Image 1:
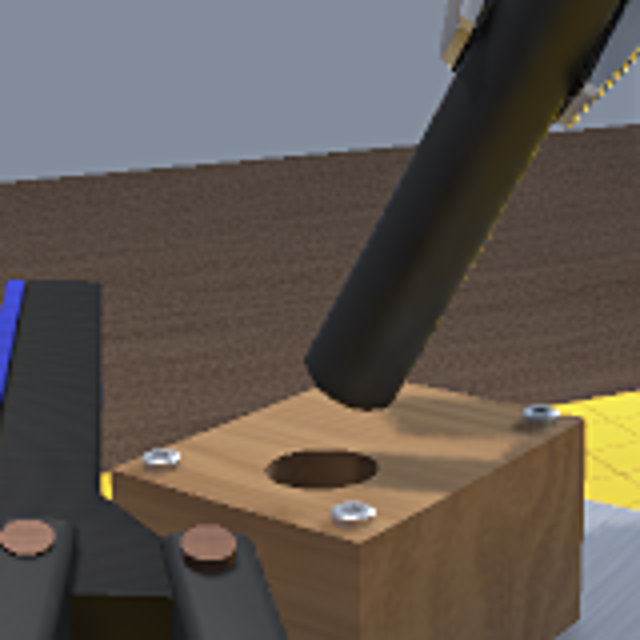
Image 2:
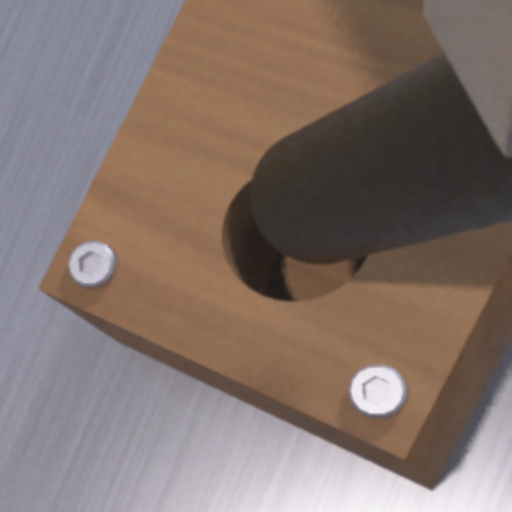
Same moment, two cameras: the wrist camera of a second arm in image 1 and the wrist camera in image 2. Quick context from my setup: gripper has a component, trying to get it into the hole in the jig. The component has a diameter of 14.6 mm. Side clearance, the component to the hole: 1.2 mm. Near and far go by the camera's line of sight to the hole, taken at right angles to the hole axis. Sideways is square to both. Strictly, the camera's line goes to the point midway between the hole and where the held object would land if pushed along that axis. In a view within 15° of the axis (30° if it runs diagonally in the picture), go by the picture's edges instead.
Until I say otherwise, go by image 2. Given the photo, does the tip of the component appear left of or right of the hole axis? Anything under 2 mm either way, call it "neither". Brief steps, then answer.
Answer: Tip at [313, 198], hole at [295, 231]
Gap along the axis ≈ 13.6 mm
Pushed straight in, it lands at [332, 231]
Its miss has a component of 31.1 px right
Scale that way ≈ 9.06 px/mm
Offset = 31.1 / 9.06 = 3.4 mm
Answer: right

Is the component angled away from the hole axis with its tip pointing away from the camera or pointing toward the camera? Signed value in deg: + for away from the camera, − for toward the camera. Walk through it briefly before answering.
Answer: Tip at [313, 198]
30 mm back along its center line: [447, 148]
If it were straight, that would be at [259, 103]
The difference has a component of 114.7 px toward the camera
At about 10.87 px/mm, that's 114.7 / 10.87 = 10.6 mm
Its top leans asin(10.6 / 30) = 21° that way, so its tip points away from the camera
Answer: 21

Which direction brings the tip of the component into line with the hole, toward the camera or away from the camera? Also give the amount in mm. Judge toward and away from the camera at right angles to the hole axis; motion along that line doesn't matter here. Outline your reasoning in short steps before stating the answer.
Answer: Image 2: tip at [313, 198], hole at [295, 231]
Image 1: tip at [346, 384], hole at [321, 468]
Let g be the gap along the axis, d the offset away from image 2's camera, and s the offset to the right in image 2
s ≈ 3.4 mm
In image 2 it looks 2.0 mm out along the axis: 0.31 g + 0.95 d - 0.03 s = 2.0
In image 1 it looks 12.3 mm out along the axis: 0.93 g + 0.34 d + 0.09 s = 12.3
Solving: g = 13.7 mm, d = -2.3 mm
Answer: 2.3 mm away

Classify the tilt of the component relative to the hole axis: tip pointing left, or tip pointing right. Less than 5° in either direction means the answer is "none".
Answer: left
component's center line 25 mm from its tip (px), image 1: [422, 247]
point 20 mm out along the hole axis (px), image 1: [318, 340]
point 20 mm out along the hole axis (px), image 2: [263, 181]
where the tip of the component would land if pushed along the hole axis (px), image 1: [347, 470]

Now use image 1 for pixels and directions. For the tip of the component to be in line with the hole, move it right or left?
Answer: left
